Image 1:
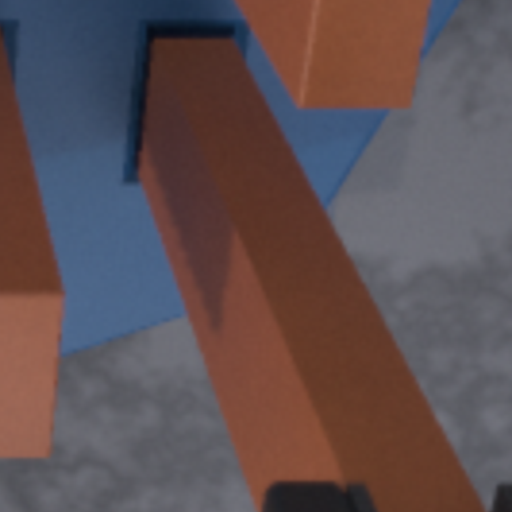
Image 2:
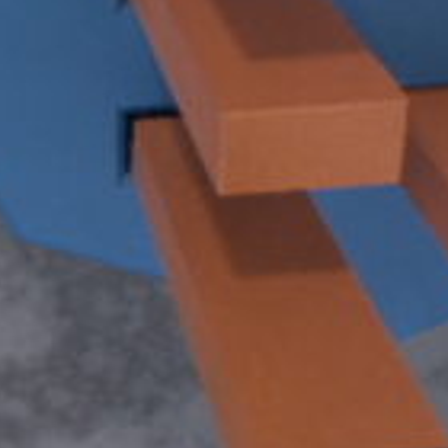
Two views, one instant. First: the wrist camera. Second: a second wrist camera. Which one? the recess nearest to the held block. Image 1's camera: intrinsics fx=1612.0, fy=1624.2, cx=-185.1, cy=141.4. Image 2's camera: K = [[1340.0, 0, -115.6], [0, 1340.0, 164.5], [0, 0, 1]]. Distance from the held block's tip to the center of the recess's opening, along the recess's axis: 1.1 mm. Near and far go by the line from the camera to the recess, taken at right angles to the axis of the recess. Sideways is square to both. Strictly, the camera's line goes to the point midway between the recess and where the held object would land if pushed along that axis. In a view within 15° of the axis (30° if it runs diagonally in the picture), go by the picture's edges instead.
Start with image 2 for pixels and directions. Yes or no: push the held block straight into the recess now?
Yes. It's lined up and straight, so guide it straight in.

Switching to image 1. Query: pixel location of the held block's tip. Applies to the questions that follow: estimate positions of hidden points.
[184, 108]

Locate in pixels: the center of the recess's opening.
[184, 104]

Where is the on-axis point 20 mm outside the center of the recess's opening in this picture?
[228, 202]

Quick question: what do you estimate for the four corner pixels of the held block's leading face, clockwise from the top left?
[153, 38], [232, 38], [214, 175], [138, 175]

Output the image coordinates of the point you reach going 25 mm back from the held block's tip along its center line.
[240, 237]

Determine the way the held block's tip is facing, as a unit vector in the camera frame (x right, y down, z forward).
[0.00, -0.47, 0.88]

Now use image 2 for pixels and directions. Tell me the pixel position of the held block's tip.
[196, 144]

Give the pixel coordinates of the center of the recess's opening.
[193, 142]

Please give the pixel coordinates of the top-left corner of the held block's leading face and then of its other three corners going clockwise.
[133, 120], [262, 111], [259, 168], [133, 177]

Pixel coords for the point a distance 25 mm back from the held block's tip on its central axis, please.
[243, 250]

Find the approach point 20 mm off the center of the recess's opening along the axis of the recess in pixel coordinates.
[230, 224]

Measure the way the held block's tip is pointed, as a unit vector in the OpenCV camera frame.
[0.01, -0.47, 0.88]

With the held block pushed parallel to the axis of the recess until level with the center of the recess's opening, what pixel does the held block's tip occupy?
[194, 140]

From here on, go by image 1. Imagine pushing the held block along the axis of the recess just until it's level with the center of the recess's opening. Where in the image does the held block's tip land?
[182, 103]
